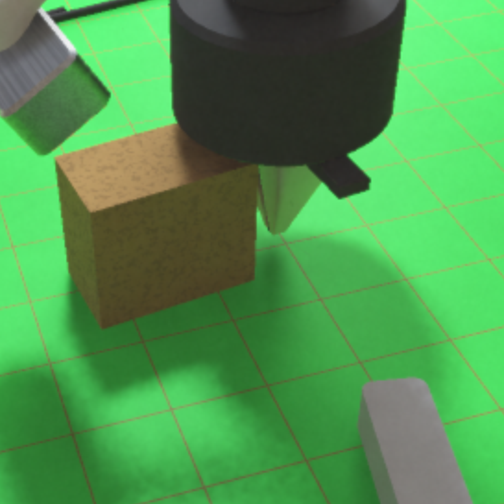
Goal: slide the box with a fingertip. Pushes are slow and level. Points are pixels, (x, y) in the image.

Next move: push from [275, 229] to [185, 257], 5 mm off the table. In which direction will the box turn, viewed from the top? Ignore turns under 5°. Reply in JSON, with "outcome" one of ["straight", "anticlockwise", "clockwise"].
{"outcome": "straight"}
